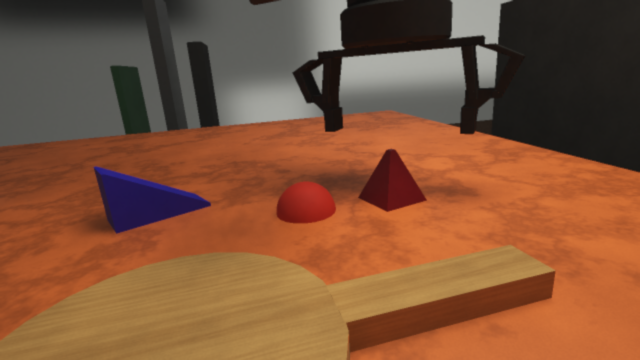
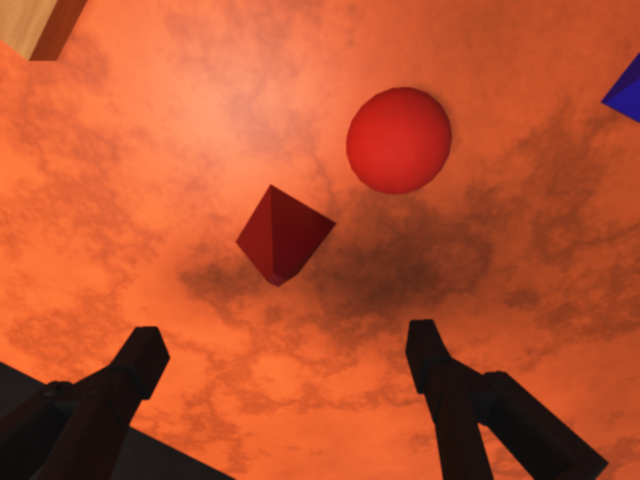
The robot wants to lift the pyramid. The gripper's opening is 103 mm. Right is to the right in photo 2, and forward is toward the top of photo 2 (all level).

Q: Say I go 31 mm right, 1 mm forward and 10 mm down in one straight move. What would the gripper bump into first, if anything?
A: Nothing
